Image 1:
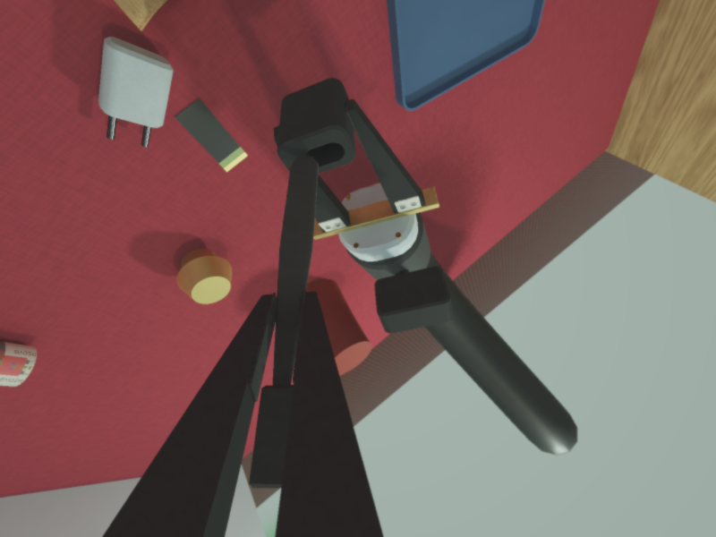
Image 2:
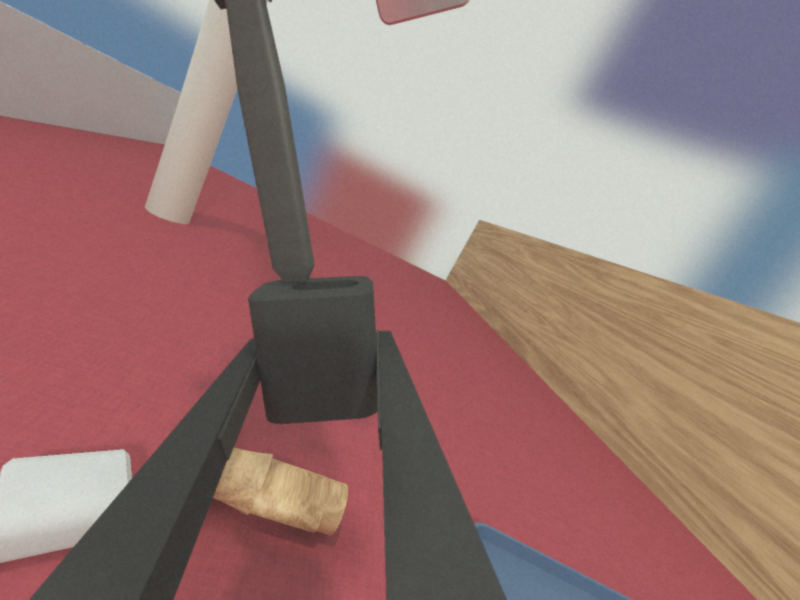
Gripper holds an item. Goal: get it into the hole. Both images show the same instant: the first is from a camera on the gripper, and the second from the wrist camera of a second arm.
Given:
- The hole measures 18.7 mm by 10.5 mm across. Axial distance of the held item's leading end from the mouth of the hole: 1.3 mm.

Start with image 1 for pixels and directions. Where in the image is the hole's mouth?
(324, 155)
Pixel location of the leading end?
(305, 158)
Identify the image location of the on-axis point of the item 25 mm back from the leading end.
(301, 200)
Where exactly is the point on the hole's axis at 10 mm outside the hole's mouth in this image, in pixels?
(325, 170)
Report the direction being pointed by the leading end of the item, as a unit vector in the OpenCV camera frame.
[0.00, -0.87, 0.50]
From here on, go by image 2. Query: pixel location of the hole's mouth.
(325, 284)
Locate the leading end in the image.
(296, 280)
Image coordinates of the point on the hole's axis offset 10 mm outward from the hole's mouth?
(322, 249)
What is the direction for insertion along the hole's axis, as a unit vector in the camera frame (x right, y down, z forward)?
[0.04, 0.96, 0.26]
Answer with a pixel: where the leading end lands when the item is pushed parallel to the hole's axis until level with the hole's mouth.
(296, 284)
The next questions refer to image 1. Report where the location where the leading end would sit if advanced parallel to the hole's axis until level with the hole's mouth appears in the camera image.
(305, 156)
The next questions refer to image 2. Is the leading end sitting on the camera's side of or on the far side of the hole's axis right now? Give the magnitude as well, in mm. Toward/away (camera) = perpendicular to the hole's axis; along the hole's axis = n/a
4 mm to the far side
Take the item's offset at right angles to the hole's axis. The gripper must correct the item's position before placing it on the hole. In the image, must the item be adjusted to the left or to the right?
To the right
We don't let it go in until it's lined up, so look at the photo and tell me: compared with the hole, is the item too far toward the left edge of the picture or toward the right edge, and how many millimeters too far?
Toward the left edge, 8 mm
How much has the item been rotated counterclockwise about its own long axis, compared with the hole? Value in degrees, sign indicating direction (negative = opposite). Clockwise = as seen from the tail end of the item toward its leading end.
-16
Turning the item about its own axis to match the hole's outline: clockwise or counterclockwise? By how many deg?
16° counterclockwise
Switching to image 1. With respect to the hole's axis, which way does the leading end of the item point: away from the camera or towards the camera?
towards
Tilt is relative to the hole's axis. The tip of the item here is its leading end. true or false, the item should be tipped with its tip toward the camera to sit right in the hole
false
